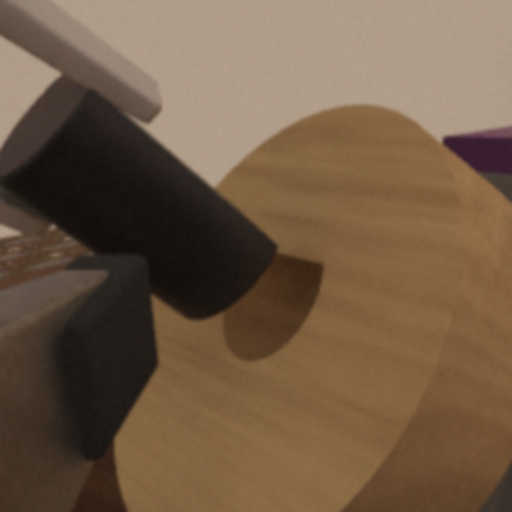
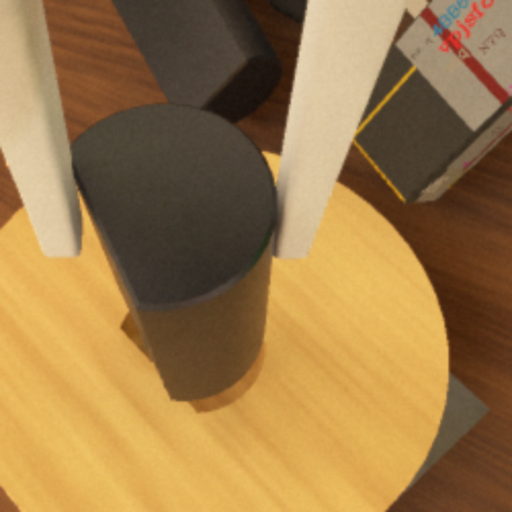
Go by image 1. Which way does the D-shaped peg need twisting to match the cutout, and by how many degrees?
Counterclockwise, 16°
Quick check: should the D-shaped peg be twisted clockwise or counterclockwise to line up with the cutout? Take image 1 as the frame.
counterclockwise
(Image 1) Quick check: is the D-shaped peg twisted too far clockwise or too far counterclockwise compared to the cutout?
clockwise
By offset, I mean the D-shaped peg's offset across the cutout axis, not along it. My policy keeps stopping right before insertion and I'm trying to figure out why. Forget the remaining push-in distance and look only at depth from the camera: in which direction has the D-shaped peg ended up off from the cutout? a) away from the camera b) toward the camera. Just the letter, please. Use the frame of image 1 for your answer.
a
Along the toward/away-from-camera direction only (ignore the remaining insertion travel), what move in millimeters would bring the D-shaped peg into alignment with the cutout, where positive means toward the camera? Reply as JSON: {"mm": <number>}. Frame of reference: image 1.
{"mm": 1.1}
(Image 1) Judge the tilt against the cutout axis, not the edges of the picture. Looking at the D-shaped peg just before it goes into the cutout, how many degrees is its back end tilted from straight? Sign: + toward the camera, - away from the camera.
-5°
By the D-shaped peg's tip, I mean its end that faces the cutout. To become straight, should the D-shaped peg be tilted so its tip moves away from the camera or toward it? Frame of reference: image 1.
It should be tilted so its tip moves away from the camera.
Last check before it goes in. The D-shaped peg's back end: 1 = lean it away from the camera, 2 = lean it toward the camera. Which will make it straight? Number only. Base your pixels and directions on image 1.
2
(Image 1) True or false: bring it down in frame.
True
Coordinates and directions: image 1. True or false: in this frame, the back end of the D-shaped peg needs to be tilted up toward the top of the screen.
False
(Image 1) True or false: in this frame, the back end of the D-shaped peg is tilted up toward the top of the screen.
True
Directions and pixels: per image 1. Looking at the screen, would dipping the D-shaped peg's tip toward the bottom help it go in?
No
